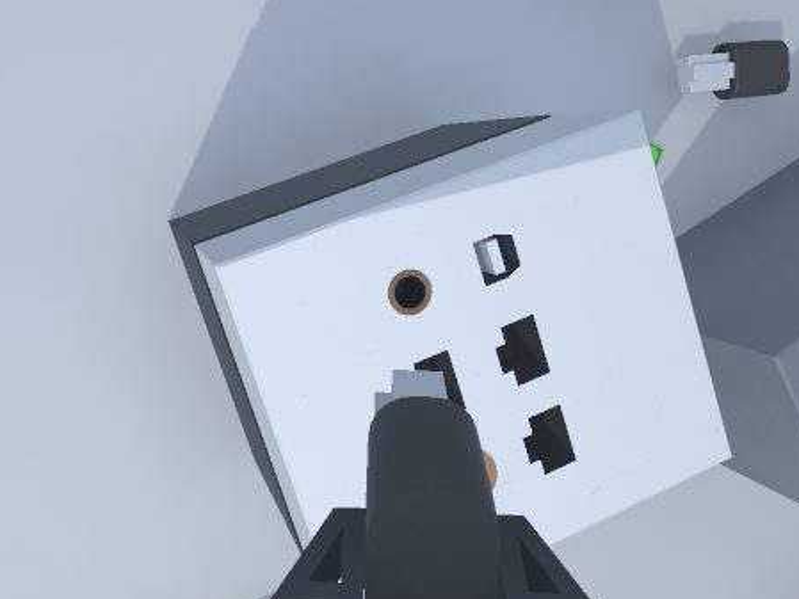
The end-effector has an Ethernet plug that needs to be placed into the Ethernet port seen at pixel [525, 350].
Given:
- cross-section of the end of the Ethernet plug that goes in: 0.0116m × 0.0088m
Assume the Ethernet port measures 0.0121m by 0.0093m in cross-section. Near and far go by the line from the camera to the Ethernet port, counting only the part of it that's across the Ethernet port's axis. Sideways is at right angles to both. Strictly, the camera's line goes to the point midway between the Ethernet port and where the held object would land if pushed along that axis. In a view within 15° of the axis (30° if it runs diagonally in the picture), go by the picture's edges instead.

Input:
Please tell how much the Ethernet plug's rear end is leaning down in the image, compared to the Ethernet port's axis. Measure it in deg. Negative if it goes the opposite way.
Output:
17

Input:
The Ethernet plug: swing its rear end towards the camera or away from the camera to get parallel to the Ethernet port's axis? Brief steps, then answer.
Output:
Tip at (415, 410)
30 mm back along its center line: (428, 541)
If it were straight, that would be at (519, 494)
The difference has a component of 47.0 px towards the camera
At about 8.82 px/mm, that's 47.0 / 8.82 = 5.3 mm
Its rear end leans asin(5.3 / 30) = 10° that way, so its tip points away from the camera
Answer: away

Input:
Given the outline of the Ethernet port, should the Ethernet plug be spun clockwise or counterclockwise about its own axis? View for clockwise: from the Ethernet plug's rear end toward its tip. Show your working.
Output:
Across its tip, its midline runs from (382, 408) to (448, 411)
Matched to the Ethernet port, that would run from (384, 418) to (447, 401)
So it's rolled about 19° clockwise
Answer: counterclockwise

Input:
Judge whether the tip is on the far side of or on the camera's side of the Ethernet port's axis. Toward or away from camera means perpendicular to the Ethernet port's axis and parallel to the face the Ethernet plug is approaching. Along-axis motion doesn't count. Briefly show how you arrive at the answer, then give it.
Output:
Tip at (415, 410), Ethernet port at (525, 350)
Gap along the axis ≈ 39.1 mm
Pushed straight in, it lands at (338, 347)
Its miss has a component of 163.4 px towards the camera
Scale that way ≈ 5.02 px/mm
Offset = 163.4 / 5.02 = 32.5 mm
Answer: camera's side
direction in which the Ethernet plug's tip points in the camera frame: [0.04, -0.23, 0.97]
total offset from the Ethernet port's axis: 36.6 mm
